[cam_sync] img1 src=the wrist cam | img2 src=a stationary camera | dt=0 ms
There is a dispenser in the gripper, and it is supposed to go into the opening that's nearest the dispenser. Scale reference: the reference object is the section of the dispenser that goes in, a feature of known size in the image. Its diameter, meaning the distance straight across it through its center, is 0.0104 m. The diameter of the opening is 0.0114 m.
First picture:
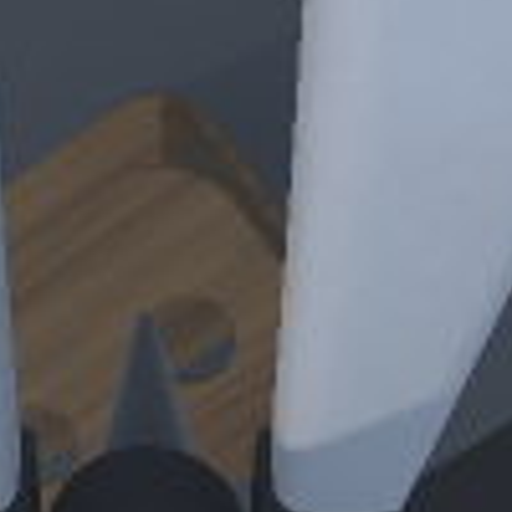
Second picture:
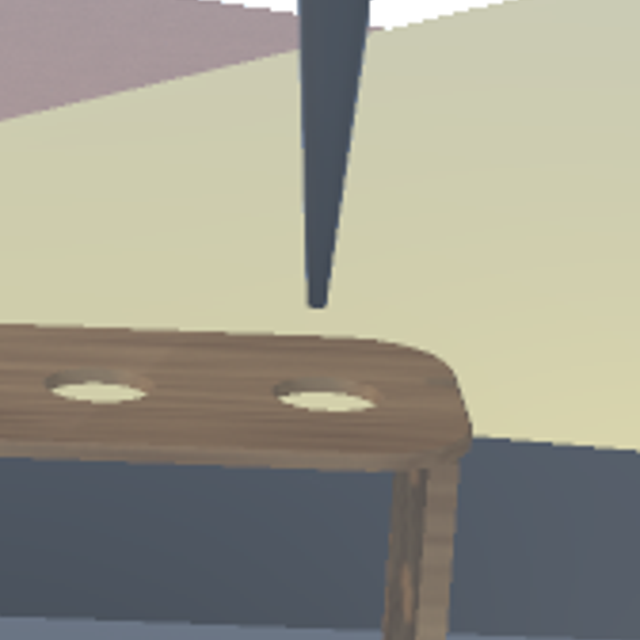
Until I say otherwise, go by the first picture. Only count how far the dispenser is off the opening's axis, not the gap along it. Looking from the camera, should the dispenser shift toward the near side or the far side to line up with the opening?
Far side

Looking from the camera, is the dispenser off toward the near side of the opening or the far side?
Near side

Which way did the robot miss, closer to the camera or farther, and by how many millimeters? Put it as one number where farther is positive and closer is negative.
-5.4 mm

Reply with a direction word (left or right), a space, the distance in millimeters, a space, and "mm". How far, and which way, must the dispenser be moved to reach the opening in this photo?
right 4.9 mm

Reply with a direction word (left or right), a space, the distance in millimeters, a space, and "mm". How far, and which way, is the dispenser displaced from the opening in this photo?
left 4.9 mm

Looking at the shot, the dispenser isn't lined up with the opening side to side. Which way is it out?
Left
